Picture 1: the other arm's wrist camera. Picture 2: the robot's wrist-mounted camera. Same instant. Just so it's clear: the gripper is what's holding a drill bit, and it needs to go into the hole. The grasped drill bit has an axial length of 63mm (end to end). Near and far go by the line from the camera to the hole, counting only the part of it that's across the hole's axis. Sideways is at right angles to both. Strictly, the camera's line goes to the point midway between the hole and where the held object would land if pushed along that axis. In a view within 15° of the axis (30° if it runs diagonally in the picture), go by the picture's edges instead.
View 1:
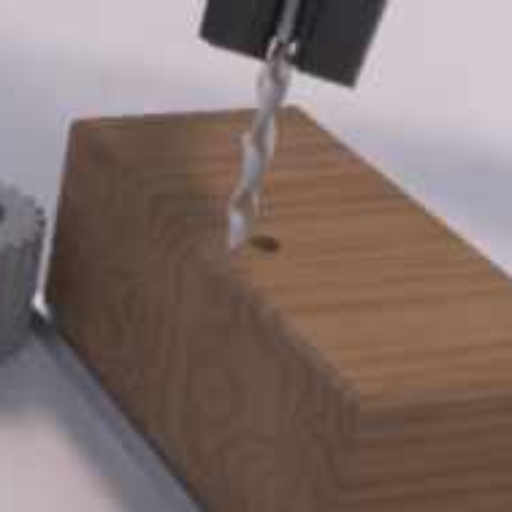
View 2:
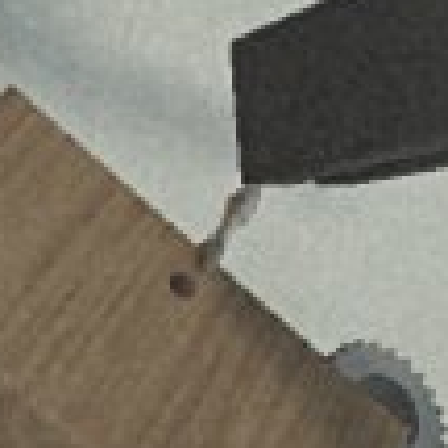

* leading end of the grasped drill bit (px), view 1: [232, 242]
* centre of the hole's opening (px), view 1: [264, 243]
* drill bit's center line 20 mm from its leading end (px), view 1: [261, 126]
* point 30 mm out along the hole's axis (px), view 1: [302, 50]
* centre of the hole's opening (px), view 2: [183, 286]
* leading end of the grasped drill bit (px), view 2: [199, 264]
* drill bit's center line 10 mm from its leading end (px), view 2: [229, 221]
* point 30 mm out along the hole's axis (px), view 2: [303, 176]
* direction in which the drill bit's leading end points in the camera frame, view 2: [-0.41, 0.60, 0.69]
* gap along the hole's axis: 0.5 mm
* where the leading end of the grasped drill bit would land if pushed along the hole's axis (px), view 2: [198, 266]
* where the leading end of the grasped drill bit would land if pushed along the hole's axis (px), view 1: [231, 245]
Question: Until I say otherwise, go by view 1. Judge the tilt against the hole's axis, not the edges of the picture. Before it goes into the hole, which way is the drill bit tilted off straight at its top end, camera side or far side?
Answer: Camera side
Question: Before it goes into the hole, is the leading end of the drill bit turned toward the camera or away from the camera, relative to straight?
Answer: away
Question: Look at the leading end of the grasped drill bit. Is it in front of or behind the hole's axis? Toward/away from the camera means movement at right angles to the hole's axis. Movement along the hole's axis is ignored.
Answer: in front
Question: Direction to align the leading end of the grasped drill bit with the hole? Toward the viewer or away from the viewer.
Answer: away
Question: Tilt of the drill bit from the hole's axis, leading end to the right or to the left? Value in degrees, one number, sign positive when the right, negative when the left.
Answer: -3
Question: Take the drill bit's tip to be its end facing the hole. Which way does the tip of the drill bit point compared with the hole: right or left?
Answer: Left
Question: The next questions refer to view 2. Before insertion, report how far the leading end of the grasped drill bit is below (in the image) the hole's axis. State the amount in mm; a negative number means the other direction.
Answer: -0.7
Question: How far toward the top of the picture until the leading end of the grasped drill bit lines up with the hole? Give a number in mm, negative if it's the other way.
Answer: -0.7
